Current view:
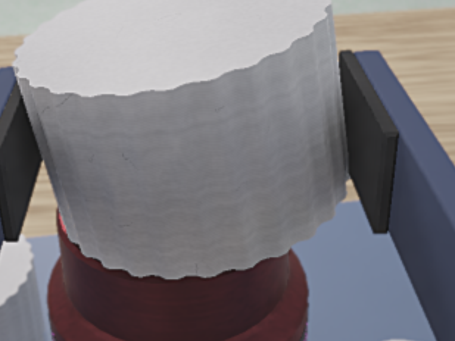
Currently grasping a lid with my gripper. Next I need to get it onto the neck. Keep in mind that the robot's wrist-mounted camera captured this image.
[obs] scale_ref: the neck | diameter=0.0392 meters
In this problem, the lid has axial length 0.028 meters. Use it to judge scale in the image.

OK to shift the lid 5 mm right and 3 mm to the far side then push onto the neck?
No. That move goes the wrong way. Swing the lid's rear end 9° right, pivoting on its lower end. Shift the lid 5 mm left and 3 mm to the far side. Then slide it straight on.
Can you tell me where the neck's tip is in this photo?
[170, 201]
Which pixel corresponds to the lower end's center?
[200, 181]
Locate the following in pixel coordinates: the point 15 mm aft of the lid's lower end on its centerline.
[183, 100]
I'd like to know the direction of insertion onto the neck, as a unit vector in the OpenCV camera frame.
[0.08, 0.89, 0.45]
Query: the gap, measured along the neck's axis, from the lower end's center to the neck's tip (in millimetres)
6
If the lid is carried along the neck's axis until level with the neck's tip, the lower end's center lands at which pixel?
[201, 210]
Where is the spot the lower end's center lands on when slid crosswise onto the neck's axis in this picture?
[169, 173]
